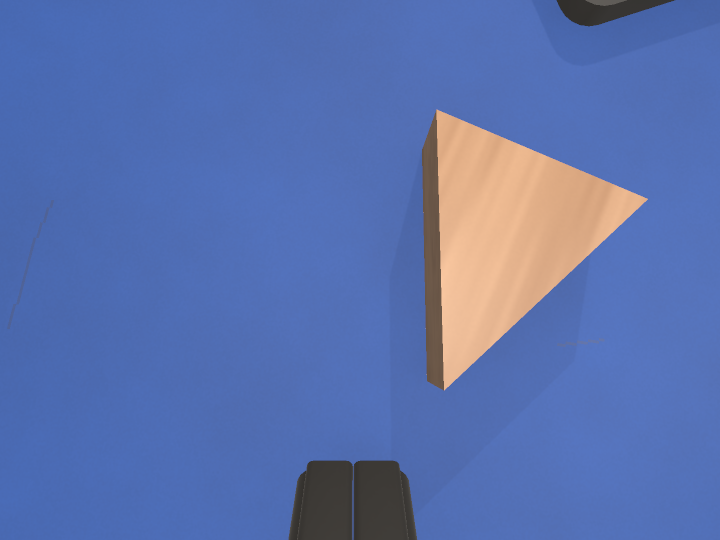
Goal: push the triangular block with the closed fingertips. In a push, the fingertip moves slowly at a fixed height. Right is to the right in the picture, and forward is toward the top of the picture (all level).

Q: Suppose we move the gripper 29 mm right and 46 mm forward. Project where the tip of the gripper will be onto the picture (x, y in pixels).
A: (466, 290)

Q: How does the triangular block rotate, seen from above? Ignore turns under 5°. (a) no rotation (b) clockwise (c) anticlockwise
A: c

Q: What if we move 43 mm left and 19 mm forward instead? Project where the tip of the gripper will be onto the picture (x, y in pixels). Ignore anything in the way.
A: (175, 403)

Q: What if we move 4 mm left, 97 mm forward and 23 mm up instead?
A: (334, 52)

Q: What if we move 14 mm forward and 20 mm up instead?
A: (353, 439)
